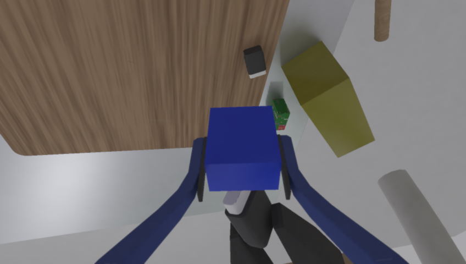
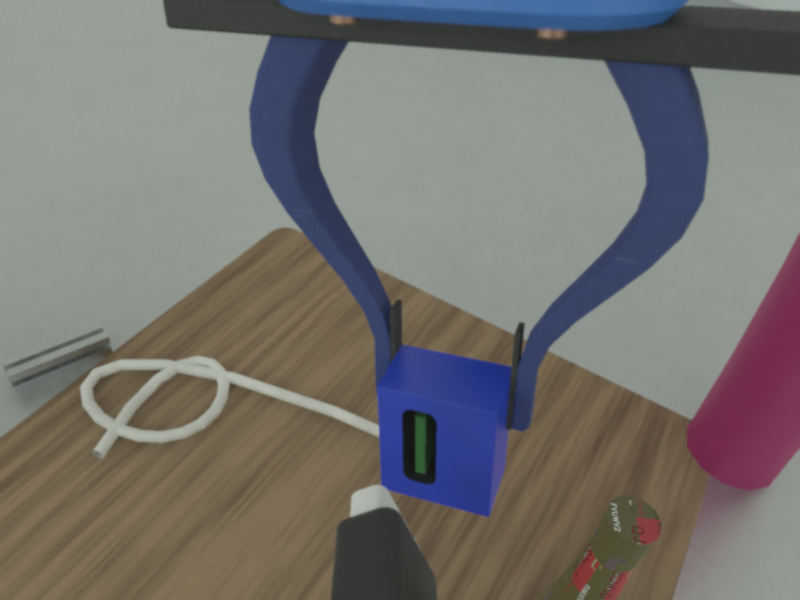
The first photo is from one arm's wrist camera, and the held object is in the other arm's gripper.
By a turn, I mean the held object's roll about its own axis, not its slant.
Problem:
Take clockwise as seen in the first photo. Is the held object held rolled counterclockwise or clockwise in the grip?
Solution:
Clockwise
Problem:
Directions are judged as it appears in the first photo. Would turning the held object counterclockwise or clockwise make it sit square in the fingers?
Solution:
Counterclockwise
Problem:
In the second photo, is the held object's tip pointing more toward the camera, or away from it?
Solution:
Away
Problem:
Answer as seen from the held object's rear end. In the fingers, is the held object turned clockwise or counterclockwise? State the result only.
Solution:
Counterclockwise
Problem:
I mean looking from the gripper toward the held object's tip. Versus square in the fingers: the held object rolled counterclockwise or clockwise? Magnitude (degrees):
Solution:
23.3° counterclockwise
